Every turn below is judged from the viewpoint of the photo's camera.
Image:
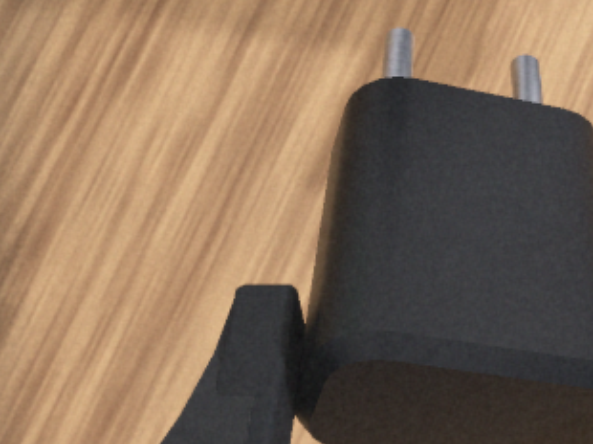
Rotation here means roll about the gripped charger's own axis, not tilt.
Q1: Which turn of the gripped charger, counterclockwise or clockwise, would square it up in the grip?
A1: Counterclockwise
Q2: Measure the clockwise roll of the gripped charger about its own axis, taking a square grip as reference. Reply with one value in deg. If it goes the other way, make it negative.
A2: 16
